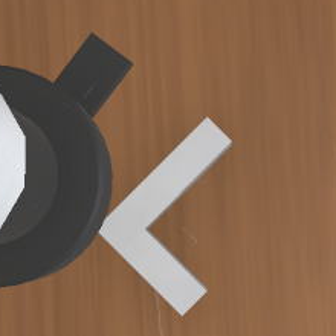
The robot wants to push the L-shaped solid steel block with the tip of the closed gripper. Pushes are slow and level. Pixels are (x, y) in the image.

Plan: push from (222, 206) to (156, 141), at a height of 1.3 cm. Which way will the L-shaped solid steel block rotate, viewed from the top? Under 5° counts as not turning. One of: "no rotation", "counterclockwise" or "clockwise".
counterclockwise
